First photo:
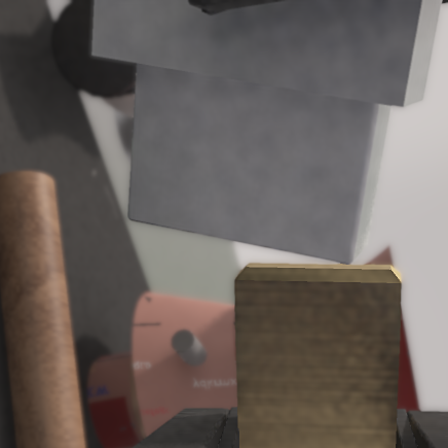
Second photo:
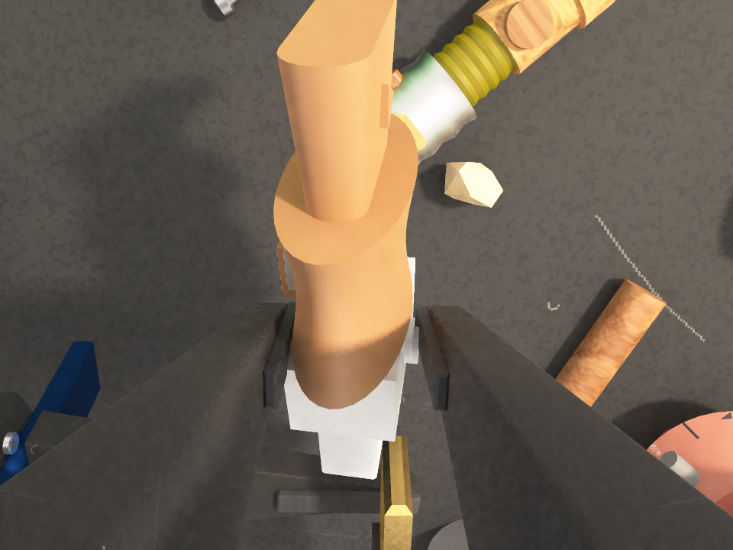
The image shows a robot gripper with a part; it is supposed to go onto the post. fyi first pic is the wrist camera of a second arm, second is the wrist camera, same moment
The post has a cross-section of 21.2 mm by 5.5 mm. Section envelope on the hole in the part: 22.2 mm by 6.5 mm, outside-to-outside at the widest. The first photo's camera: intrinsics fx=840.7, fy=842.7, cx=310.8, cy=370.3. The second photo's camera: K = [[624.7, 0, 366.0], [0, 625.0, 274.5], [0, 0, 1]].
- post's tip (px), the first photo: [318, 265]
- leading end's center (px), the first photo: [249, 233]
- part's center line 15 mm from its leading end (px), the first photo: [265, 101]
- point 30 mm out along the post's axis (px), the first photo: [320, 10]
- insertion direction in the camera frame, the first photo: [0.00, 0.94, 0.34]
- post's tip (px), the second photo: [396, 468]
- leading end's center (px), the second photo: [359, 422]
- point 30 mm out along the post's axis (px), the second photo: [401, 353]
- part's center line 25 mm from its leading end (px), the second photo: [356, 339]
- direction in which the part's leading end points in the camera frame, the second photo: [0.02, 0.78, 0.63]
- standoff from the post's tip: 5.5 mm
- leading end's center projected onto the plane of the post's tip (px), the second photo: [359, 441]
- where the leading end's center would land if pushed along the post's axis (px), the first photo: [250, 279]

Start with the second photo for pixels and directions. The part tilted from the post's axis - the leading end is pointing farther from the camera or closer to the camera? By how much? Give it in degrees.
8° farther

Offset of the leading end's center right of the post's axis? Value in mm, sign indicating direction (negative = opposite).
-8.0

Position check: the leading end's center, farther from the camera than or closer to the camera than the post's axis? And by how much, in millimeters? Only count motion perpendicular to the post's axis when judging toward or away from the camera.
7.4 mm farther

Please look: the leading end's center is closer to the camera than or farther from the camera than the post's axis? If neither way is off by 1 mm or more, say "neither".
farther

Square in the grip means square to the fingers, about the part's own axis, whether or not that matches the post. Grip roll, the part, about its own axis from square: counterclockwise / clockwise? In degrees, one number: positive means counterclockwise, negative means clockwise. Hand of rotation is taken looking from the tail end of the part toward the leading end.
-9

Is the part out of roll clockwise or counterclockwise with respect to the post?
clockwise

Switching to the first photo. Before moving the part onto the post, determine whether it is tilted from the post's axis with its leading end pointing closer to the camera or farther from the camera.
farther
